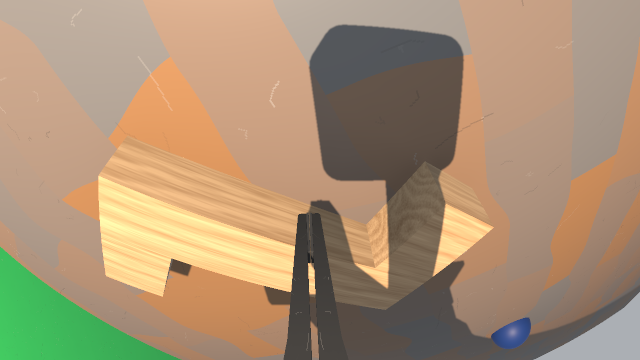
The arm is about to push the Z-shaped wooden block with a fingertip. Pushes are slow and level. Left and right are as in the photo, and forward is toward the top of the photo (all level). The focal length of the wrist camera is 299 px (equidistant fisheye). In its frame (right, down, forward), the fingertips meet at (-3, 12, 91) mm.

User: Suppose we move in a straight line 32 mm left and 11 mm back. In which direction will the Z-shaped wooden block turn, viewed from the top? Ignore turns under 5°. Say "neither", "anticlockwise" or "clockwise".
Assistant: anticlockwise

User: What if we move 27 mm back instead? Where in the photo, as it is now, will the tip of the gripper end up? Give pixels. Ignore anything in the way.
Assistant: (311, 266)

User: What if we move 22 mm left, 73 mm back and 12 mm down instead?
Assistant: (270, 294)

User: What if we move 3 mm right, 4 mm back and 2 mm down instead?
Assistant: (320, 223)

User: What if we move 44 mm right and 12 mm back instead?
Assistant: (434, 233)

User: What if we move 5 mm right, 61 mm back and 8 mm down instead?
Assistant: (323, 289)
